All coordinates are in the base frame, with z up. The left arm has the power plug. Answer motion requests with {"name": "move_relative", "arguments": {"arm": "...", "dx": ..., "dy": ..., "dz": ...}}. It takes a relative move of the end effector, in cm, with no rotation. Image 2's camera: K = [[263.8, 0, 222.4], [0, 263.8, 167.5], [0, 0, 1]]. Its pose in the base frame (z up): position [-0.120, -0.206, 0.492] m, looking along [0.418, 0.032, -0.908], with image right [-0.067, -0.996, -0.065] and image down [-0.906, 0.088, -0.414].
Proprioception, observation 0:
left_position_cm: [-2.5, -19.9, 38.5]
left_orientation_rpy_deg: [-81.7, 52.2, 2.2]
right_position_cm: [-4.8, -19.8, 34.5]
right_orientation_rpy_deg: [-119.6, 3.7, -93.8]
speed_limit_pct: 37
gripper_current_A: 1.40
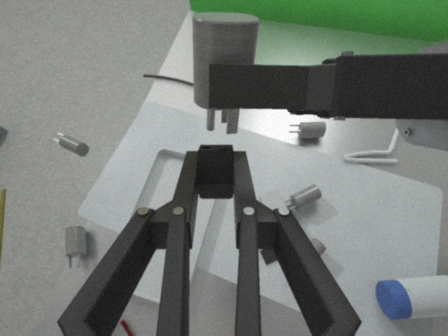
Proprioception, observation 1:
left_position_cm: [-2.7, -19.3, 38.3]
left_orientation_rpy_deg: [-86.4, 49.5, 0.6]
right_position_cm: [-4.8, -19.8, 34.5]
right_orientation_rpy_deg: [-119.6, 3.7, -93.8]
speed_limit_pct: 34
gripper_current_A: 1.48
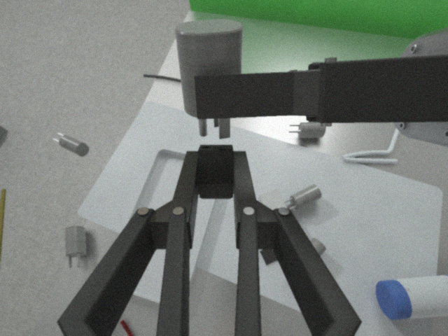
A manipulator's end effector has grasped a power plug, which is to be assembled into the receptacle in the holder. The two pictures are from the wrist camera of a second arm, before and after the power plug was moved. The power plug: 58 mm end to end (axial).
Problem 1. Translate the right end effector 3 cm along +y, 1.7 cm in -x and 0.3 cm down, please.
{"name": "move_relative", "arguments": {"arm": "right", "dx": -1.7, "dy": 3.0, "dz": -0.3}}
